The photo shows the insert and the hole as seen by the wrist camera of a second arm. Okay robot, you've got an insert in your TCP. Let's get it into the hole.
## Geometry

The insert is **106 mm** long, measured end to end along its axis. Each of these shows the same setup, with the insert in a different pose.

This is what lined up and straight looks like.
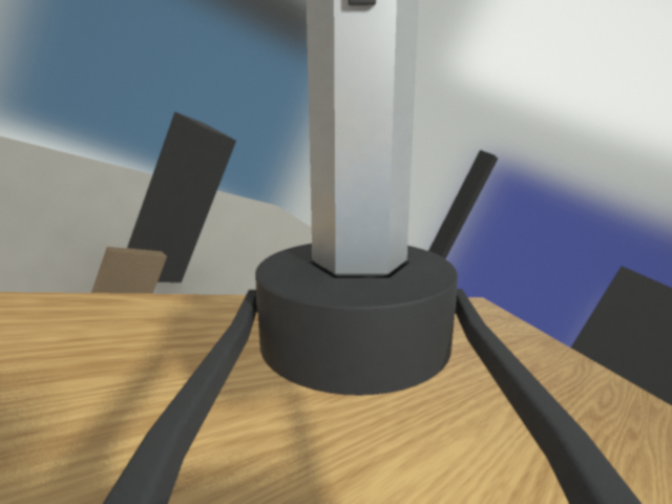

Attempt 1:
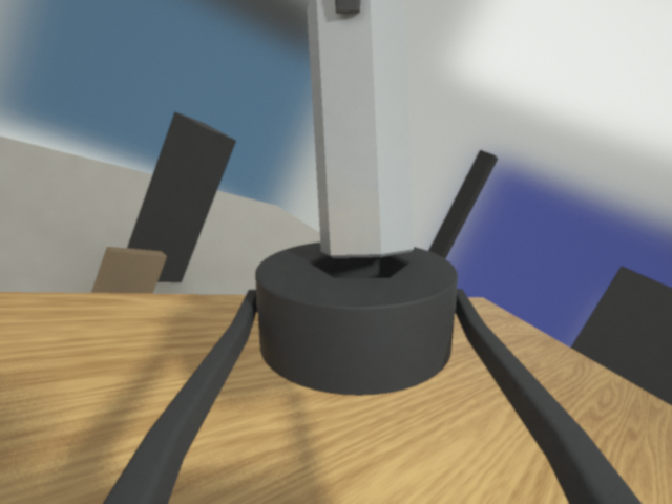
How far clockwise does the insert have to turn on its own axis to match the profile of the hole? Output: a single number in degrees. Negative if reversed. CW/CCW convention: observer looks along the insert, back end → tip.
-16
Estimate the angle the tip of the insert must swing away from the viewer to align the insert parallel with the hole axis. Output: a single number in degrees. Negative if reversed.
12
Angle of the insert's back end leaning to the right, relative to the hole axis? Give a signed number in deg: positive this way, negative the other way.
-4
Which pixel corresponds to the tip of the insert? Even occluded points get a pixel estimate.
[365, 253]
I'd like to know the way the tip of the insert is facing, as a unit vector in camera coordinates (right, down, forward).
[0.05, 0.99, 0.09]
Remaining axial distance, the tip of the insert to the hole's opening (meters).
0.004 m

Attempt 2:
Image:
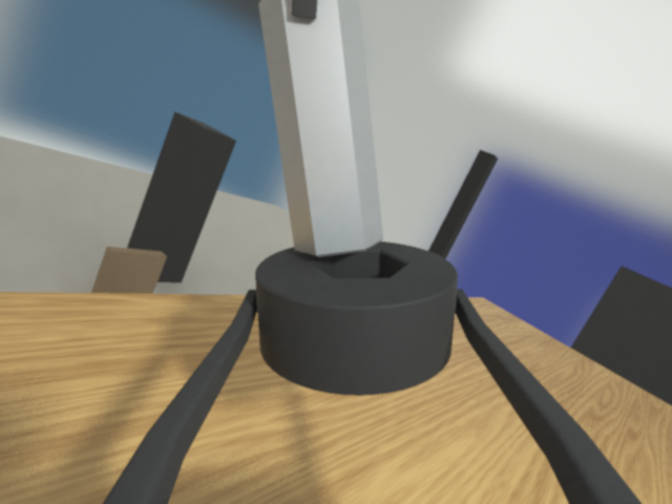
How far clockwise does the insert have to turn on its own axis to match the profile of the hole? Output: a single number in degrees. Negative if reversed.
2
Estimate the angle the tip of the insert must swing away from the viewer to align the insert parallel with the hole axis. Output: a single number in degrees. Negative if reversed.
5
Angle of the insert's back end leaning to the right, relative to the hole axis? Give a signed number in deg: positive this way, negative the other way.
-7
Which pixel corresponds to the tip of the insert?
[339, 246]
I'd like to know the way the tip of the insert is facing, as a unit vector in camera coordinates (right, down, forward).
[0.12, 0.97, 0.20]
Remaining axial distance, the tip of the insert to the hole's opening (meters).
0.004 m

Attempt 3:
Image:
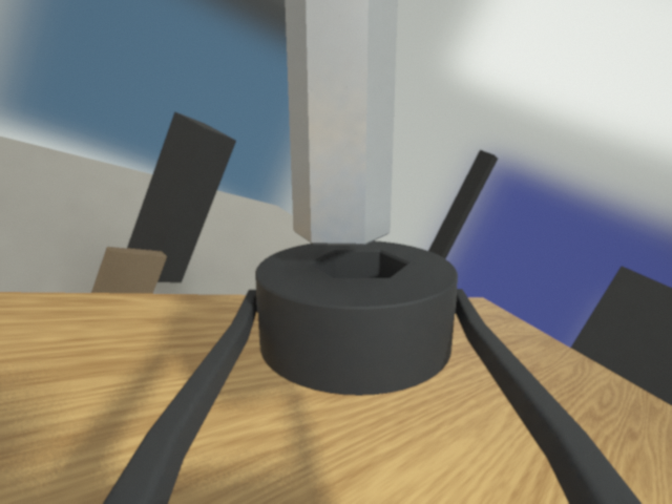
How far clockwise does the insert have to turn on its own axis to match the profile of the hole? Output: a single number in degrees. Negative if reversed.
-5
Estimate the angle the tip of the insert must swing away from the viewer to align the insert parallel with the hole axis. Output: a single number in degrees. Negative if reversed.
0
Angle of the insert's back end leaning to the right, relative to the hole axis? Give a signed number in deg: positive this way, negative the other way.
0
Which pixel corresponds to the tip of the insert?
[341, 234]
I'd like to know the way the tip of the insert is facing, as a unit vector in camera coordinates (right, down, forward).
[0.01, 0.96, 0.29]
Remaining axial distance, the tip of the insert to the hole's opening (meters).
0.013 m

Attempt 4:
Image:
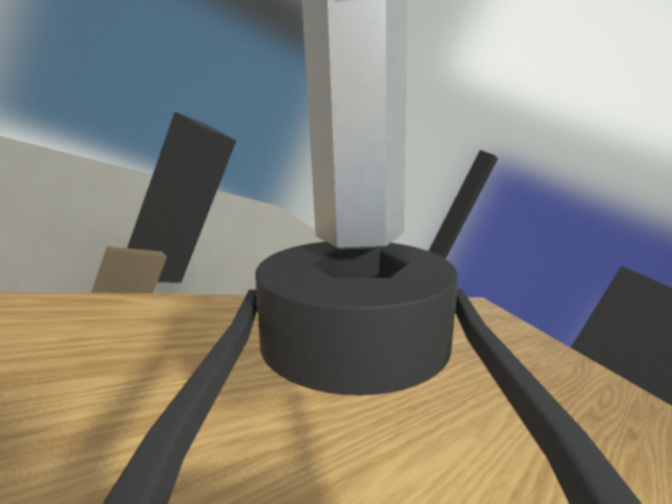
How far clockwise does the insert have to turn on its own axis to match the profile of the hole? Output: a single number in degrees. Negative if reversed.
0
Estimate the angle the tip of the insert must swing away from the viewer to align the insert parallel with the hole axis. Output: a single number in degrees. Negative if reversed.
-2
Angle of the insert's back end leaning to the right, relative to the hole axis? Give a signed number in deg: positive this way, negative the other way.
-2
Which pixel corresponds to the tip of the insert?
[359, 236]
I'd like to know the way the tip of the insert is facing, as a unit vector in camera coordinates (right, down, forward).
[0.04, 0.94, 0.33]
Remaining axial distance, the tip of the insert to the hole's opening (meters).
0.007 m

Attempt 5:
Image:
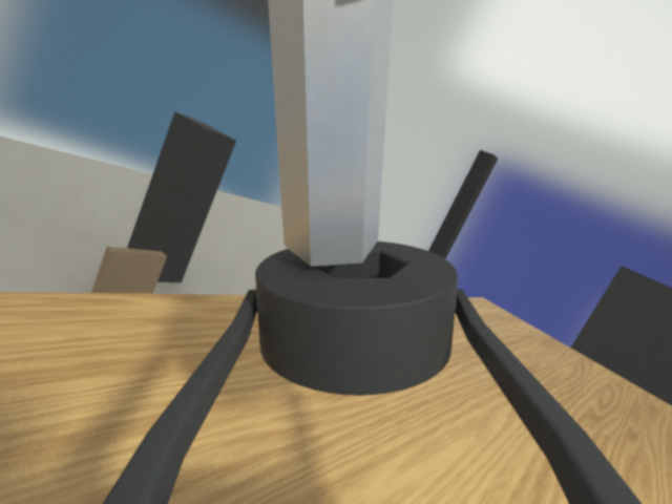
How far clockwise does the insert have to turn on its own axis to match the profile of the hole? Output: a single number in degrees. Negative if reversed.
7
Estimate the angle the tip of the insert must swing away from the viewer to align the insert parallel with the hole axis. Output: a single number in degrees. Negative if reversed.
-13
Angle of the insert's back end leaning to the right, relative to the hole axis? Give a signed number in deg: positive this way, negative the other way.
1
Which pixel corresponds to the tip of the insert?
[331, 245]
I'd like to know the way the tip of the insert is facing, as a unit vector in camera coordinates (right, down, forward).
[-0.01, 0.86, 0.51]
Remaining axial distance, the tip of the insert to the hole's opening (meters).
0.007 m
